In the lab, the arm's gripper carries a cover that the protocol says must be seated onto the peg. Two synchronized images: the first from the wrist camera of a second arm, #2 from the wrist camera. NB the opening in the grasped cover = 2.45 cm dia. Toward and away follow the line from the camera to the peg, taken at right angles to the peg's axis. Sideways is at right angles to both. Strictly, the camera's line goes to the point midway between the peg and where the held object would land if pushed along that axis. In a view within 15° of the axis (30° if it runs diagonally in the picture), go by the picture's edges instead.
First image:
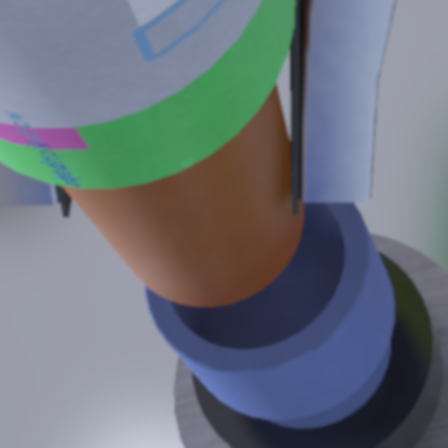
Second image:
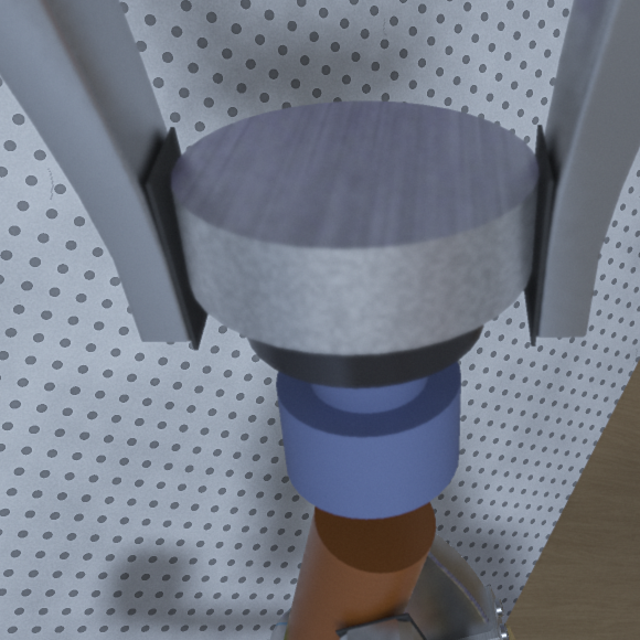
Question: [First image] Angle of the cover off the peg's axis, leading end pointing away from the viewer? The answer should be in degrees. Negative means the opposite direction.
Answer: +15
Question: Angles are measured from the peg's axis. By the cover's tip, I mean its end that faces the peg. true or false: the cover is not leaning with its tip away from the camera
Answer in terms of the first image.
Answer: false
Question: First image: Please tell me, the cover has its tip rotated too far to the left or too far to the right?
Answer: Too far to the left.
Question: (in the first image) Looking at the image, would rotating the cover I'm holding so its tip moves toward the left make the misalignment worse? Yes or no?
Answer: Yes
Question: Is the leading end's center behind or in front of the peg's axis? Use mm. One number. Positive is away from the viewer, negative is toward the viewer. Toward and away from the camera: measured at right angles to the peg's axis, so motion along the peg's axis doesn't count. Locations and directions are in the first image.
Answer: -4.0
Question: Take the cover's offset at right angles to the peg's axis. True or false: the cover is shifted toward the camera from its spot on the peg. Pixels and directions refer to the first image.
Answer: True
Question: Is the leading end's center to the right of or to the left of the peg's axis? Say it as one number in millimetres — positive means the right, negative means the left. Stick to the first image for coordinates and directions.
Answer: +2.6
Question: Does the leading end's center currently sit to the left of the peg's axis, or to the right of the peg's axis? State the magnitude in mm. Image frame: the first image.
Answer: Right, 2.6 mm
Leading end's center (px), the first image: (254, 262)
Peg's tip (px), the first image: (209, 213)
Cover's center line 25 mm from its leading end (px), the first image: (300, 334)
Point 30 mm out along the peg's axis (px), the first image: (238, 274)
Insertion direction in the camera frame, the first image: [-0.10, -0.32, -0.94]
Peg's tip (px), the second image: (376, 517)
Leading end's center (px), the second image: (373, 454)
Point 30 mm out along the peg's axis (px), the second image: (409, 413)
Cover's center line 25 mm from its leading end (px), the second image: (367, 341)
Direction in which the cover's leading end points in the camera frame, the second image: [-0.01, 0.84, 0.55]
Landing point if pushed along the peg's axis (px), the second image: (360, 499)
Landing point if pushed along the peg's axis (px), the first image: (241, 233)
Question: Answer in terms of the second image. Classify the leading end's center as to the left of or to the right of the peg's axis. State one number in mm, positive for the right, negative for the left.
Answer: -3.9
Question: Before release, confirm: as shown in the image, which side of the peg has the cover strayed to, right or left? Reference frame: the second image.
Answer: Left
